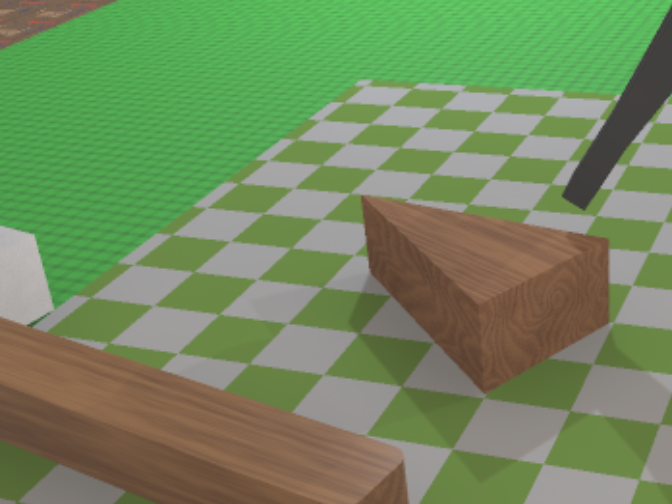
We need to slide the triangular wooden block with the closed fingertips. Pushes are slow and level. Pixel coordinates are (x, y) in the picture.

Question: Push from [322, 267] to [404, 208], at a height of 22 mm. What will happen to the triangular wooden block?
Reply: It slides, and turns clockwise by about 25° (seen from above).
